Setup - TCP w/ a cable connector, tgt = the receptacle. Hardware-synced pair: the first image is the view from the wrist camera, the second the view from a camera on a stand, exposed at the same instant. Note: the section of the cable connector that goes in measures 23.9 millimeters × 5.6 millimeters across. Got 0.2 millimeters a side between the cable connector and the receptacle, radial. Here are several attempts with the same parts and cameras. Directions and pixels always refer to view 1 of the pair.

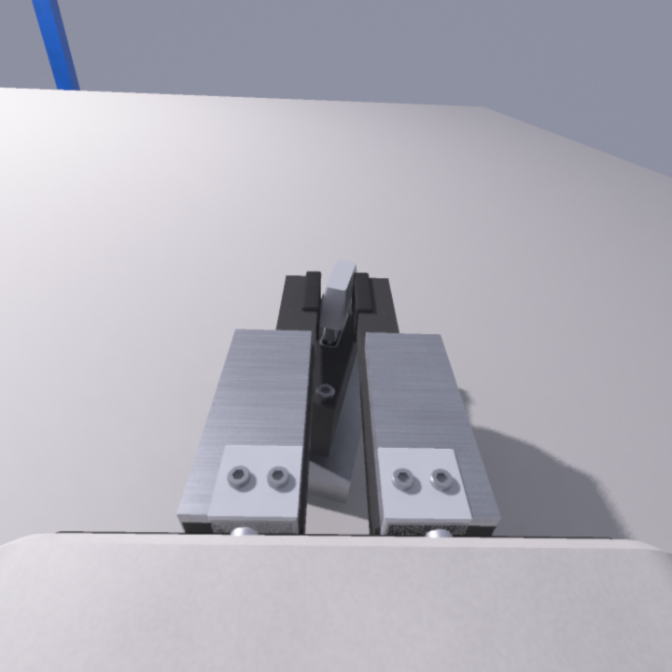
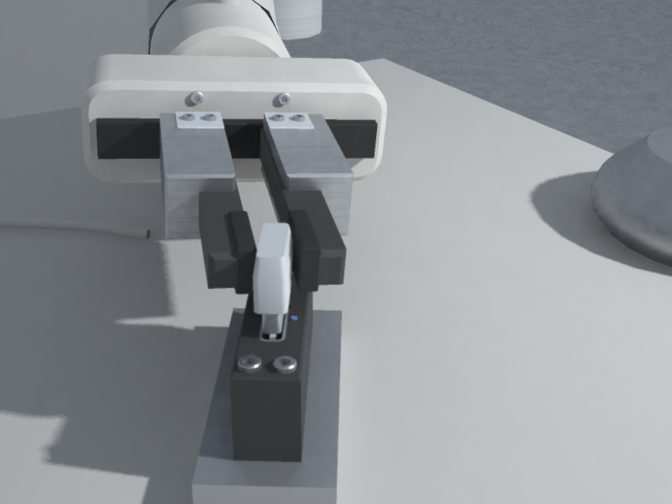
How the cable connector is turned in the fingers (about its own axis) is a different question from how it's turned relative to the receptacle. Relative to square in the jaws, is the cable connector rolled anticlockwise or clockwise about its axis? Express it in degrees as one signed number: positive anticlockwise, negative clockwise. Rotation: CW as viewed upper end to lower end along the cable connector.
-13
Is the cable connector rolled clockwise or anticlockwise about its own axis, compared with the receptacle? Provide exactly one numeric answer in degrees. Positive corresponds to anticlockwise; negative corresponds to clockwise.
0
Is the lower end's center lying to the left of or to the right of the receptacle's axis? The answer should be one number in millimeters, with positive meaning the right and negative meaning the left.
0.0
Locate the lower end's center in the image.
(335, 324)
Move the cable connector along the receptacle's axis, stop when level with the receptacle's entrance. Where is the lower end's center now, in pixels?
(334, 327)
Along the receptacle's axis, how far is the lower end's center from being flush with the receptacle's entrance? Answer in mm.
1.9 mm

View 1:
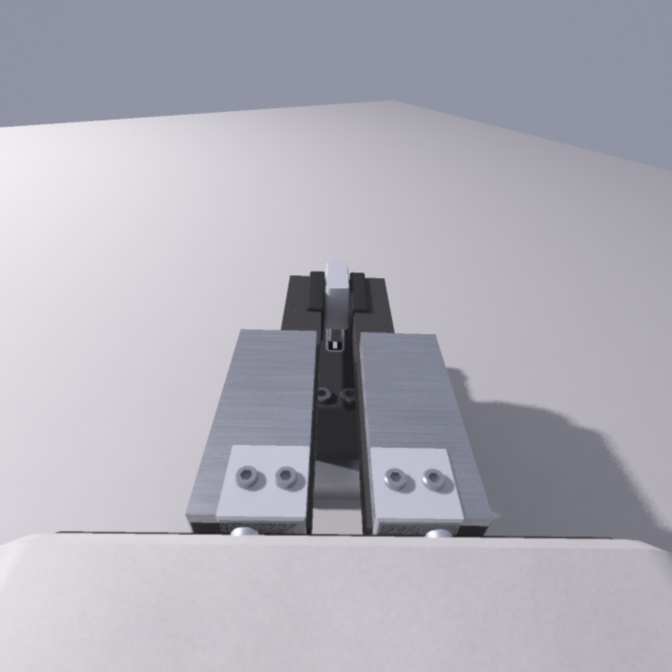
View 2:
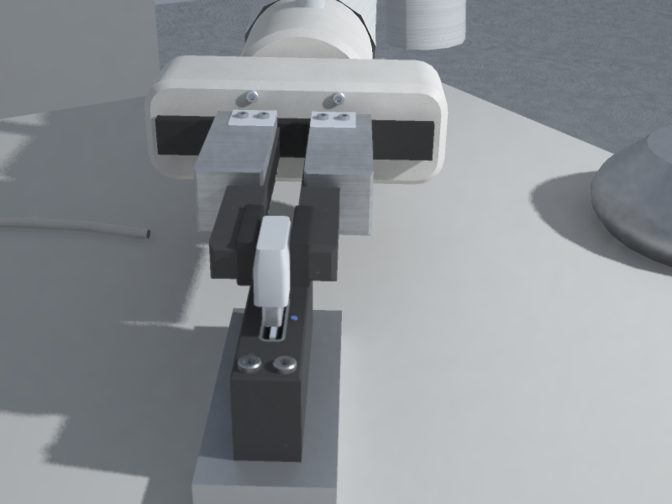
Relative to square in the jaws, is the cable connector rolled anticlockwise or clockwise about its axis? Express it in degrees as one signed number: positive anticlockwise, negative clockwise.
0
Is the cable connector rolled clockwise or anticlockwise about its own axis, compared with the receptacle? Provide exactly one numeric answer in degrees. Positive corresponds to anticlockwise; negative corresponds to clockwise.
0
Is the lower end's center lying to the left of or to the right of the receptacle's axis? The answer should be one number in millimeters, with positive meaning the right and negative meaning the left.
0.0
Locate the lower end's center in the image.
(335, 324)
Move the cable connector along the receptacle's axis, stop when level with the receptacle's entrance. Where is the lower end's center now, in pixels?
(335, 332)
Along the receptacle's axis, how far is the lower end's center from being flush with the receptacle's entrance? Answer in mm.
4.2 mm

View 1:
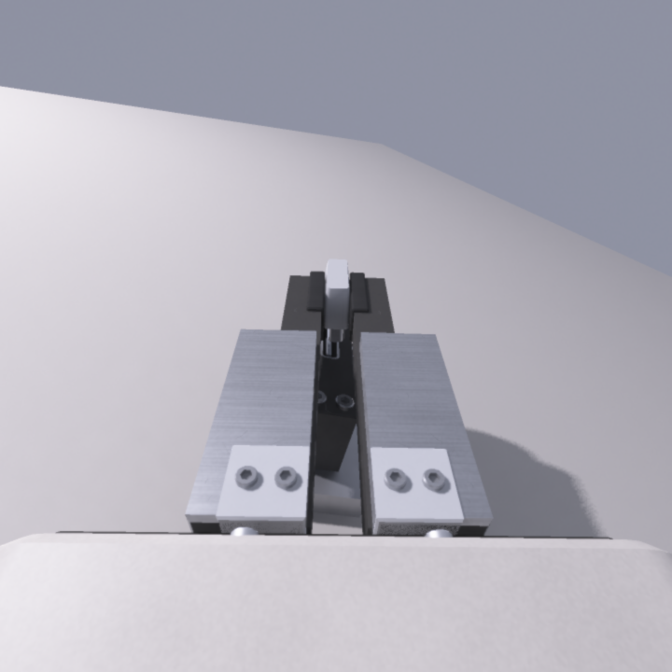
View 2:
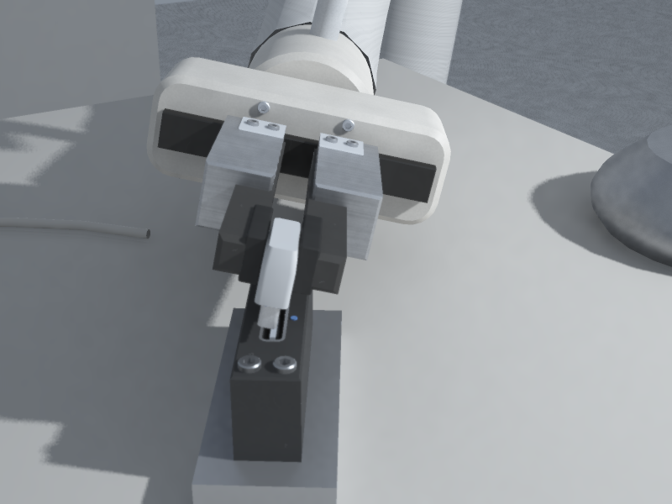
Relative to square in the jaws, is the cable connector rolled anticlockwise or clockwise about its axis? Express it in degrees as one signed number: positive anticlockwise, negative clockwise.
0
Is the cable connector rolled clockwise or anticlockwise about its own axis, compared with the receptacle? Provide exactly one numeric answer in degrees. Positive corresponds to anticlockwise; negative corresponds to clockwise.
0
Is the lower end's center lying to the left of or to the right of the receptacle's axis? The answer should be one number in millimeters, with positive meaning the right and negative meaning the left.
+0.6
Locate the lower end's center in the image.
(335, 324)
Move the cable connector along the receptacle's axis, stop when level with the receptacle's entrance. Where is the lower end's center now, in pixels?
(332, 334)
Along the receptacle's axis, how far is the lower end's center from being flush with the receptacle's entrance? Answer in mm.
5.5 mm

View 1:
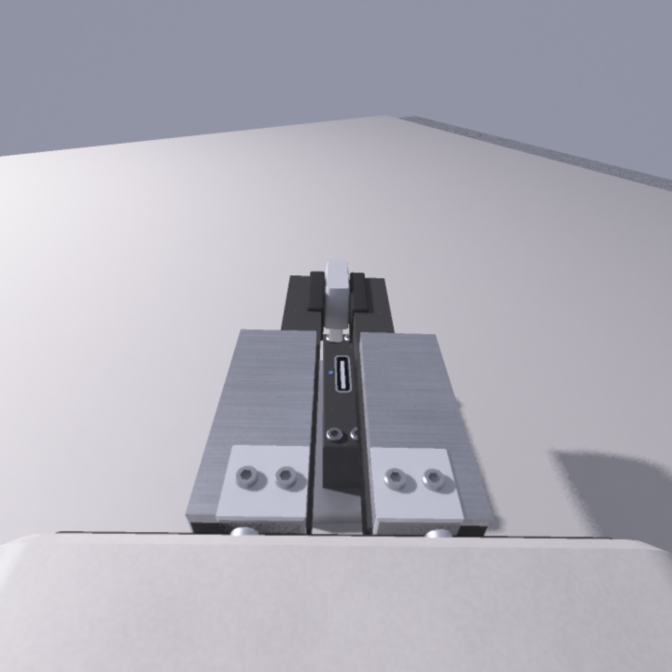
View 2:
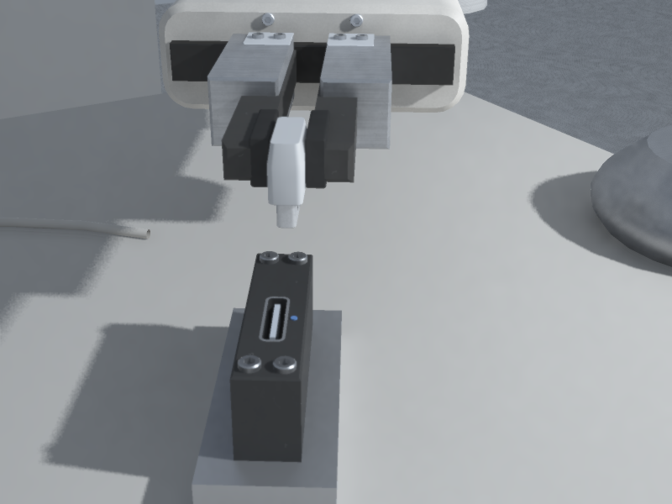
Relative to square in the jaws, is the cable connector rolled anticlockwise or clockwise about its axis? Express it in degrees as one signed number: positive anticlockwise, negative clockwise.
0
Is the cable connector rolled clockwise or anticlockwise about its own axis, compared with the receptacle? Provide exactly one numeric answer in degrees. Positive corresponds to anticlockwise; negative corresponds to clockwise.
-1
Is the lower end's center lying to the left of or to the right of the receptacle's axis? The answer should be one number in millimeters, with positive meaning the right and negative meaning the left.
-4.2
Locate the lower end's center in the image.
(335, 324)
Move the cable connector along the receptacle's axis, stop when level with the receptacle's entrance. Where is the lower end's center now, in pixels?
(333, 381)
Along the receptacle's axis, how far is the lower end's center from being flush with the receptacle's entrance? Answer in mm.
33.8 mm
